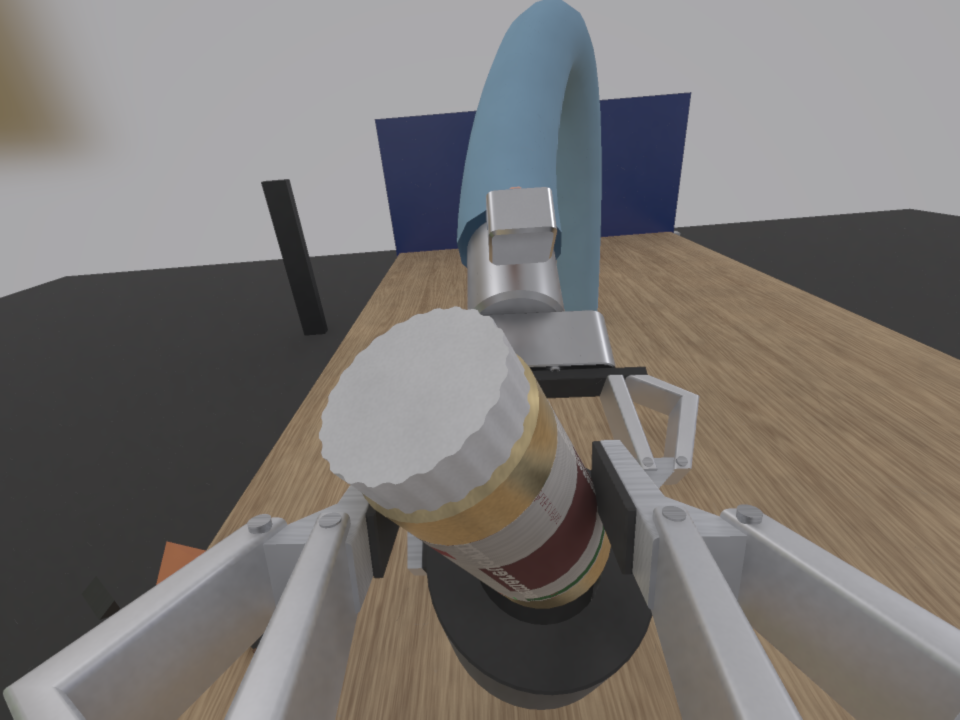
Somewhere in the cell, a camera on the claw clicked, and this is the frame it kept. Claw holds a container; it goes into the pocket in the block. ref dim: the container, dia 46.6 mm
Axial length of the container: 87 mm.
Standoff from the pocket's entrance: 28.2 mm
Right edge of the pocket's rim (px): (603, 566)
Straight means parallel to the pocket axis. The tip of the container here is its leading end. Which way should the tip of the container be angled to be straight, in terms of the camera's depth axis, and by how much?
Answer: Toward the camera, 6°
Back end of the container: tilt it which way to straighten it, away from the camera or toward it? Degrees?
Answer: Away from the camera, 6°
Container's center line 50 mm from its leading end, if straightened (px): (554, 457)
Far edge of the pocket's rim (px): (546, 492)
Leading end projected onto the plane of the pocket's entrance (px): (538, 560)
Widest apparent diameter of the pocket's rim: 137 px
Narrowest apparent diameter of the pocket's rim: 125 px
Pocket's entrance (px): (537, 551)
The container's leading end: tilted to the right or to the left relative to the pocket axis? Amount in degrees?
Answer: Right, 21°
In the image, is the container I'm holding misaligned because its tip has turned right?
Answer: Yes
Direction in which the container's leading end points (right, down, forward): [0.42, 0.62, 0.67]
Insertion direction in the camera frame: [0.05, 0.68, 0.73]
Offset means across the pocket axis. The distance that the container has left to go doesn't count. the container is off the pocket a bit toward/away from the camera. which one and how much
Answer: toward, 3.4 mm
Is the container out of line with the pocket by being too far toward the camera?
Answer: Yes
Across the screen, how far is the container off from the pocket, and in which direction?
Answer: 1.0 mm to the right
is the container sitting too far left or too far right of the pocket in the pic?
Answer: too far right
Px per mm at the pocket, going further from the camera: 2.6
